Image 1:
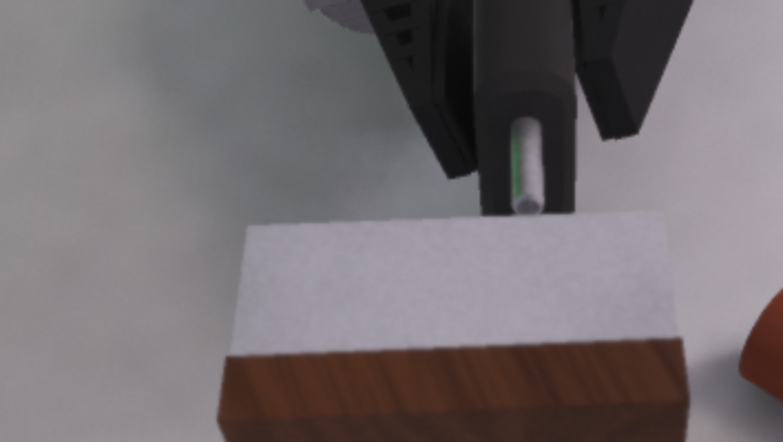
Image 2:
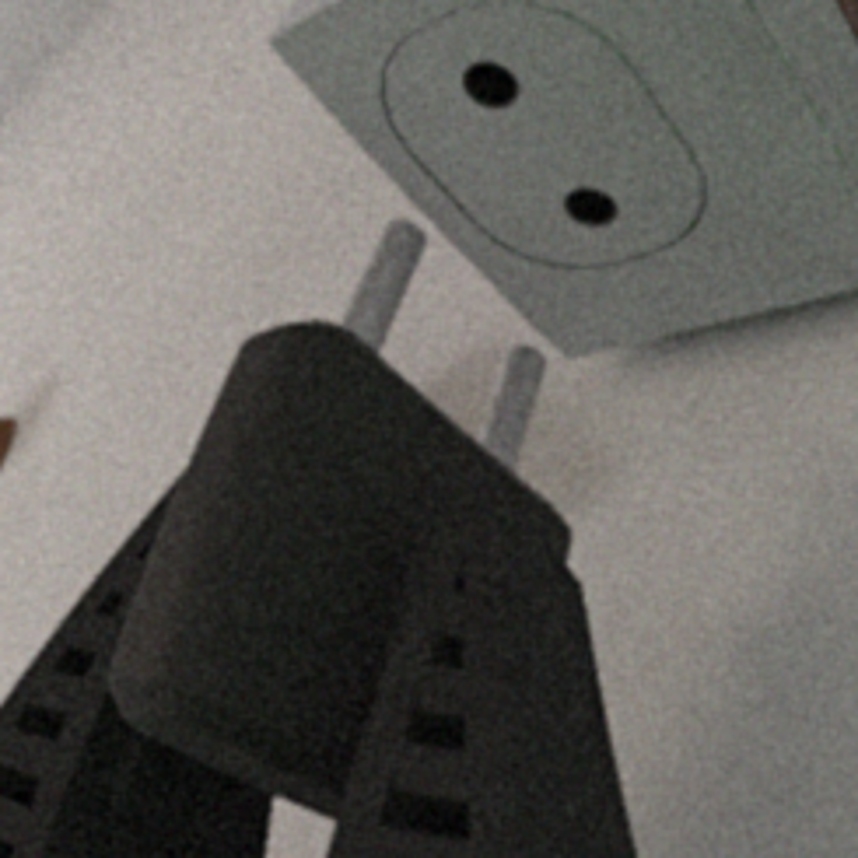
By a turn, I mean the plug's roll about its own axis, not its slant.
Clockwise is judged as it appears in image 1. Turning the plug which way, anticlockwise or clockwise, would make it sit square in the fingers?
Anticlockwise
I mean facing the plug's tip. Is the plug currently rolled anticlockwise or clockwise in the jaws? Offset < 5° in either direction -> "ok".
Clockwise
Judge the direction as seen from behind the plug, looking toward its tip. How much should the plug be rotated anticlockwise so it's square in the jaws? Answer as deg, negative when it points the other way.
-17
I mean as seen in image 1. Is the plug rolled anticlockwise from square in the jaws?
No
